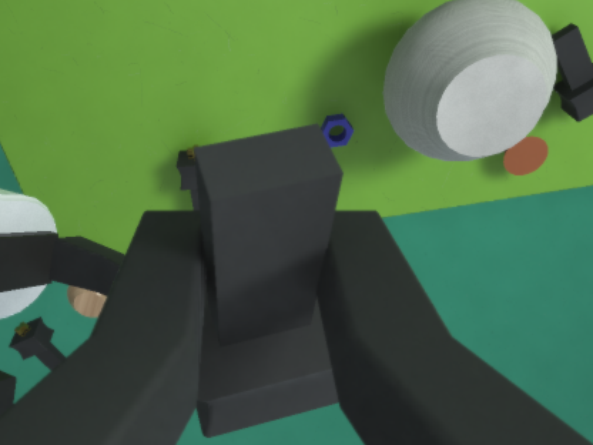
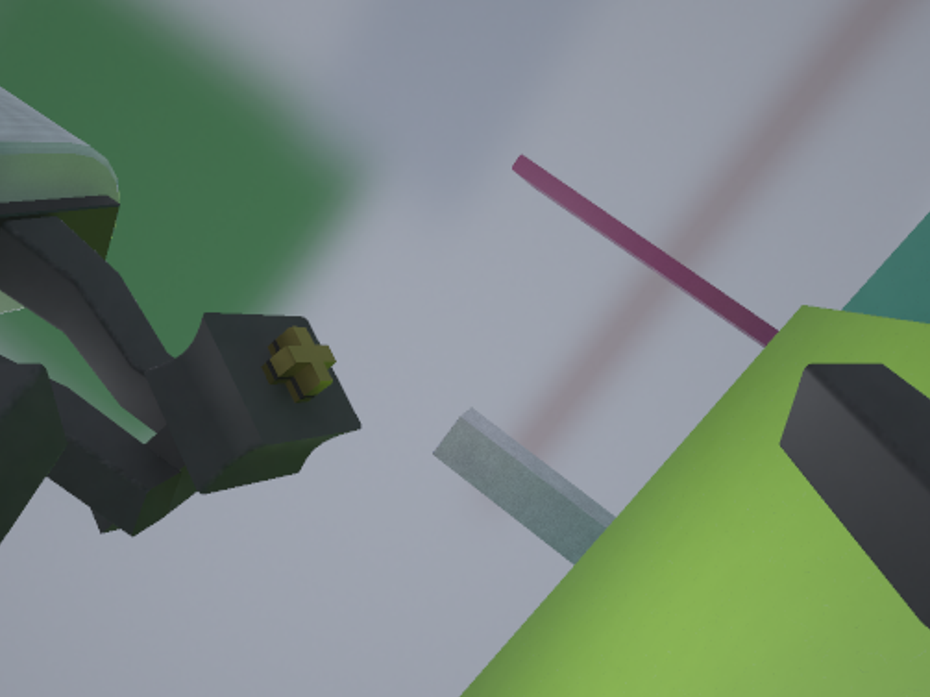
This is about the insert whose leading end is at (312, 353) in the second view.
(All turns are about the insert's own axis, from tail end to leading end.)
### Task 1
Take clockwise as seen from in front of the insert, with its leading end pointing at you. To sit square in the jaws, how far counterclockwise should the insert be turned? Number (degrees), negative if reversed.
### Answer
+15

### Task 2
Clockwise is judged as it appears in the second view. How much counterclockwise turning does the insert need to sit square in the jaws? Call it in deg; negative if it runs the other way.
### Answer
+15

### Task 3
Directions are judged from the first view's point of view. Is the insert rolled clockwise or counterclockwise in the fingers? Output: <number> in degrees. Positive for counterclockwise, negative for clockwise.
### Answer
+15
